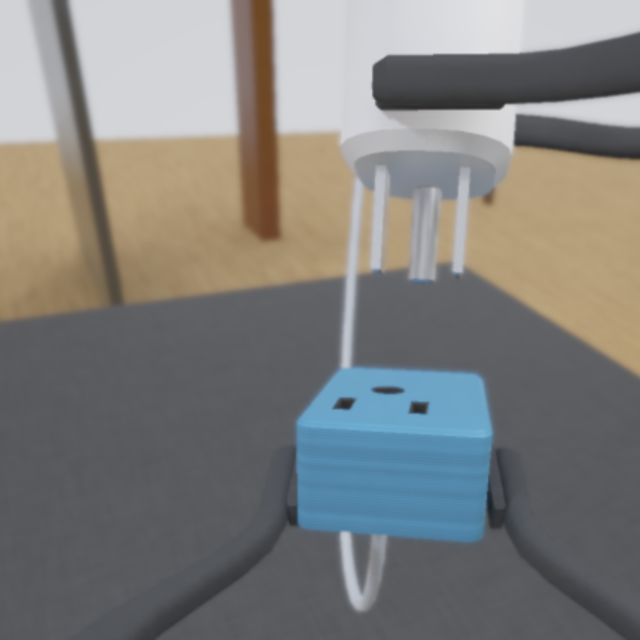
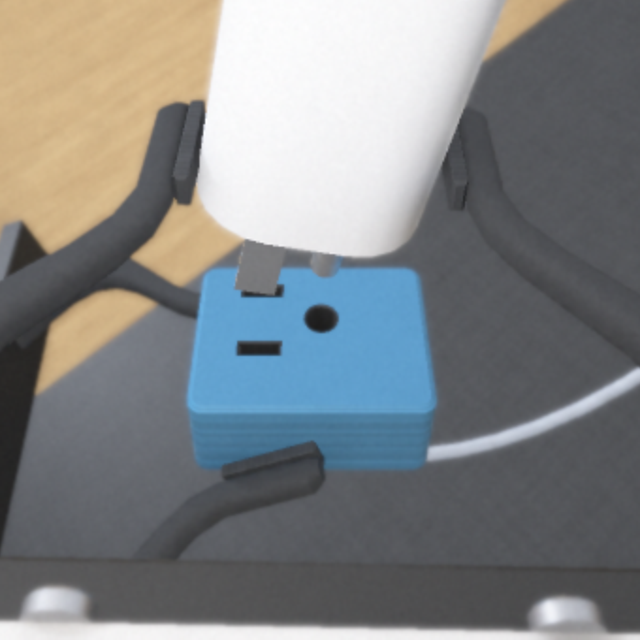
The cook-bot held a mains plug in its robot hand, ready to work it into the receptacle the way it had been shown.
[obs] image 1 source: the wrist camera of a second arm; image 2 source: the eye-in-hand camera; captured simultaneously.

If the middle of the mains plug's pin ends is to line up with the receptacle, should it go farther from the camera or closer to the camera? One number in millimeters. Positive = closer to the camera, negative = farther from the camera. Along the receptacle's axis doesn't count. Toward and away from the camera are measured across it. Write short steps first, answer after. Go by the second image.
The second image: leading end at [288, 263], receptacle at [289, 318]
The first image: leading end at [419, 279], receptacle at [384, 397]
Let g be the gap along the axis, d the offset away from the second image's camera, and s the offset to the right in the second image
s ≈ 0.0 mm
In the second image it looks 8.6 mm out along the axis: 0.61 g + 0.79 d = 8.6
In the first image it looks 19.9 mm out along the axis: 0.97 g + 0.02 d + 0.25 s = 19.9
Solving: g = 20.6 mm, d = -5.0 mm
Answer: -5.0

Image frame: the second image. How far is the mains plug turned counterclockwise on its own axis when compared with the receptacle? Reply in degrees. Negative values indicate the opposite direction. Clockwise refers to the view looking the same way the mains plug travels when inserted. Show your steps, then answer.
Across its leading end, its midline runs from [238, 255] to [337, 270]
Matched to the receptacle, that would run from [238, 256] to [337, 269]
So it's rolled about 1° clockwise
Answer: -1

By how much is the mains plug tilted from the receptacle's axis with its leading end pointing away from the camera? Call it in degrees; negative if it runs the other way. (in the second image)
1

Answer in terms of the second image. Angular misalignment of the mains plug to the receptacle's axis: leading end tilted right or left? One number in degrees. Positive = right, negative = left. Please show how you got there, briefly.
Leading end at [288, 263]
30 mm back along its center line: [326, 123]
If it were straight, that would be at [286, 119]
The difference has a component of 39.6 px right
At about 7.08 px/mm, that's 39.6 / 7.08 = 5.6 mm
Its back end leans asin(5.6 / 30) = 11° that way, so its leading end points left
Answer: -11

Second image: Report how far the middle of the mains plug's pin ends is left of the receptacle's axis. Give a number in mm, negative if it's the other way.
0.0
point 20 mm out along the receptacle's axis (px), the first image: [388, 282]
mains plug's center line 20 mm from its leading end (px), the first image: [427, 152]
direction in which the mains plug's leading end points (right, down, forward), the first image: [-0.06, 0.99, 0.15]
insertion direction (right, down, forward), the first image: [-0.03, 0.95, 0.33]
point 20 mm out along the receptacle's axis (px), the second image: [287, 242]
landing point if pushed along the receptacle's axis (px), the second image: [289, 341]
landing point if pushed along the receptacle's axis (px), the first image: [413, 399]

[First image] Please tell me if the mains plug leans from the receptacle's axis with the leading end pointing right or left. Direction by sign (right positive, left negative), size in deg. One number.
-1
